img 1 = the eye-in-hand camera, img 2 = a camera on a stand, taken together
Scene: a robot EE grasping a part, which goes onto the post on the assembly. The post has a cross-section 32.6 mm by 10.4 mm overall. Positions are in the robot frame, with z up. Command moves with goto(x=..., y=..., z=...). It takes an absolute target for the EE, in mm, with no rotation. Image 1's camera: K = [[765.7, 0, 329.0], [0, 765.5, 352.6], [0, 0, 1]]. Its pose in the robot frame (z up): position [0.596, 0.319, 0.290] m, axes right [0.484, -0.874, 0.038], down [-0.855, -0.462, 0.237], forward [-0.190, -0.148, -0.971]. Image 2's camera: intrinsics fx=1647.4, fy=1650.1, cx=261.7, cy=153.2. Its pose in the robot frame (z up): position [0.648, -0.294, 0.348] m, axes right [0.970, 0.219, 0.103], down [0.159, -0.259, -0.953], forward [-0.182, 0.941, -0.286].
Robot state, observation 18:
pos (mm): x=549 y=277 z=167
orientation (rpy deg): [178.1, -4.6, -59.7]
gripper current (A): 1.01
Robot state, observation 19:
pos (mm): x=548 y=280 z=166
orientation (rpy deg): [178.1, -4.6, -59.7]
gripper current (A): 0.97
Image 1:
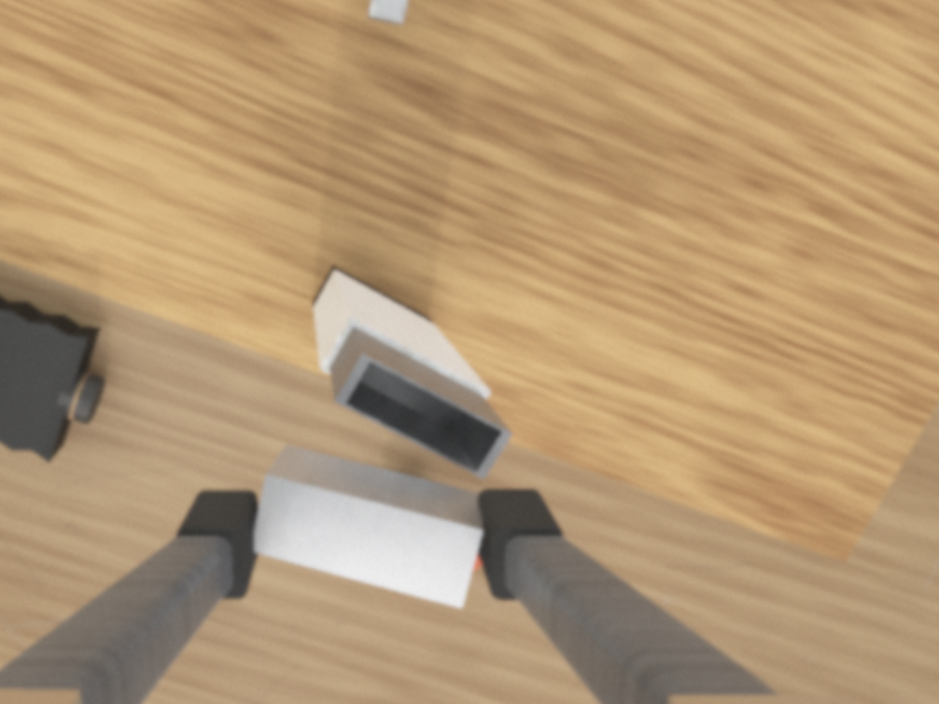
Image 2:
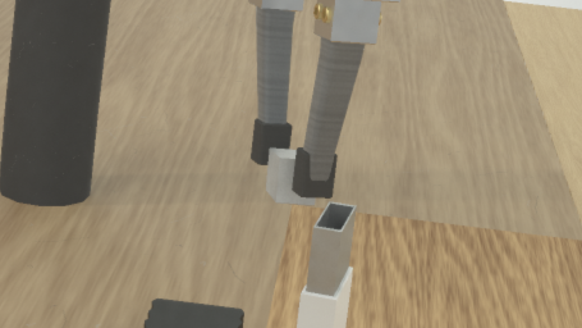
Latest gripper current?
0.97 A
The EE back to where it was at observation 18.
goto(x=549, y=277, z=167)
